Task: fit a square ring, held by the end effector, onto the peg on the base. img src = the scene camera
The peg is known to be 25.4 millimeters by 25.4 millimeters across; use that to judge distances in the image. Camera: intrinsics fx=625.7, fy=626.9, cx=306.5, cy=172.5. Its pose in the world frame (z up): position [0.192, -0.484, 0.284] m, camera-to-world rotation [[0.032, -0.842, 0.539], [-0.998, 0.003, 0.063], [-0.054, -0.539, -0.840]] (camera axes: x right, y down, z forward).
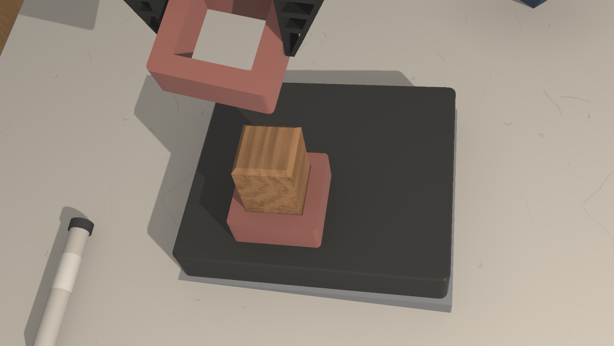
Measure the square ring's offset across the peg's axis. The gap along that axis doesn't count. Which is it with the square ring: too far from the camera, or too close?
Too far from the camera, 5.9 mm.
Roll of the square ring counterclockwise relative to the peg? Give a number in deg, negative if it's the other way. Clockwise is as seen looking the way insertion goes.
-8
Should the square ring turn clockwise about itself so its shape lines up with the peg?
no
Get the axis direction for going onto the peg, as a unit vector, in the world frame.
[-0.01, -0.07, -1.00]
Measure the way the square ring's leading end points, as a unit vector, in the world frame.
[0.30, -0.01, -0.95]
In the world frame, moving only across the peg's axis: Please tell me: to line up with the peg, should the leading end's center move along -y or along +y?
-y
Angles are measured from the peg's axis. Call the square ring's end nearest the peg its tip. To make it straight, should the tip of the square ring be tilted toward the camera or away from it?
The tip should be tilted 18° toward the camera.
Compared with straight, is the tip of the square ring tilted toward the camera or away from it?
The tip is tilted 18° away from the camera.
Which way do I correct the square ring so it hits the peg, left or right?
right
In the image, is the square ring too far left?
Yes
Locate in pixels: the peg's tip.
[265, 147]
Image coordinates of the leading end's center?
[232, 49]
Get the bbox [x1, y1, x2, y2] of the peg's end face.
[235, 125, 295, 170]
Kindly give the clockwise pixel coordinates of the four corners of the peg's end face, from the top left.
[246, 125], [295, 127], [286, 170], [235, 167]
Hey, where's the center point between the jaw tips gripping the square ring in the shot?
[231, 40]
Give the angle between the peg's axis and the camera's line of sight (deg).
37 degrees
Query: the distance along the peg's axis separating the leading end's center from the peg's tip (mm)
52.0 mm
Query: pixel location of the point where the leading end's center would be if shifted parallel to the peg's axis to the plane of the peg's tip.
[260, 137]
